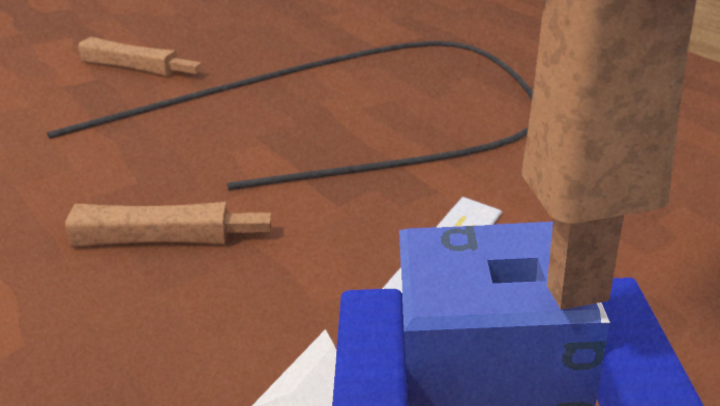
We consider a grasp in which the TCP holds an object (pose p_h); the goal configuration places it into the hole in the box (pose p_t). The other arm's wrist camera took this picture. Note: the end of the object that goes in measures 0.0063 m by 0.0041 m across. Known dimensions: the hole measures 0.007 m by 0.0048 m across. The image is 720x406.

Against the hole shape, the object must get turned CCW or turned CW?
CW

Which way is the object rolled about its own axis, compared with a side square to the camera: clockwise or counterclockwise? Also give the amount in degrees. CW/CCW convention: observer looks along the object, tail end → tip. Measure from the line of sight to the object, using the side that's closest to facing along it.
counterclockwise, 29.8°

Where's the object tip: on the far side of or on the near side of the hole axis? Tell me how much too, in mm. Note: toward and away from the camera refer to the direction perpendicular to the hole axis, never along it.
near side, 5.7 mm

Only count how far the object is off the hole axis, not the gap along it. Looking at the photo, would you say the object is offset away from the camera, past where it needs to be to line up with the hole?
No

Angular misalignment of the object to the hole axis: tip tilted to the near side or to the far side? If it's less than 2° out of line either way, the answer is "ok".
ok

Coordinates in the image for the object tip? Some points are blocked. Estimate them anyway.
(577, 294)

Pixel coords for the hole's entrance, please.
(515, 270)

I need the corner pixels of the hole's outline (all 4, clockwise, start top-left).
(487, 260), (538, 257), (545, 280), (492, 283)

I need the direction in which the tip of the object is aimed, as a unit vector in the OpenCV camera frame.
[0.07, 0.84, 0.53]

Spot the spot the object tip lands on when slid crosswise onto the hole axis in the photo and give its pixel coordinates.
(516, 257)

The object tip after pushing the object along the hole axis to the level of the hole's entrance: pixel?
(575, 308)

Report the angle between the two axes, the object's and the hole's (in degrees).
1.2°
